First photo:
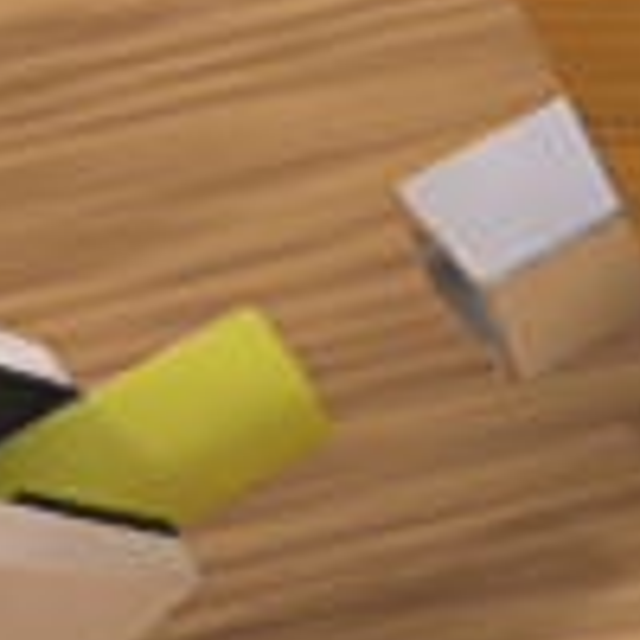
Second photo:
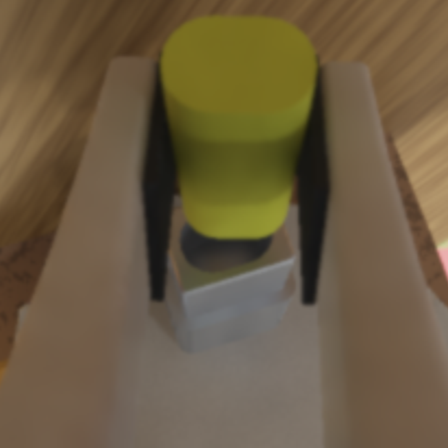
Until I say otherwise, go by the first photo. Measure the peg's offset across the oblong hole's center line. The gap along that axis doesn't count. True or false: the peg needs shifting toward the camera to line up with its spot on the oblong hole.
True
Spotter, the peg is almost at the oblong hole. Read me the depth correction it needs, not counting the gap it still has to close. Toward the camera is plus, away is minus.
+0.7 mm
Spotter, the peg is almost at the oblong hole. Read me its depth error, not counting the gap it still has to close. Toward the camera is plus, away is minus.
-0.7 mm
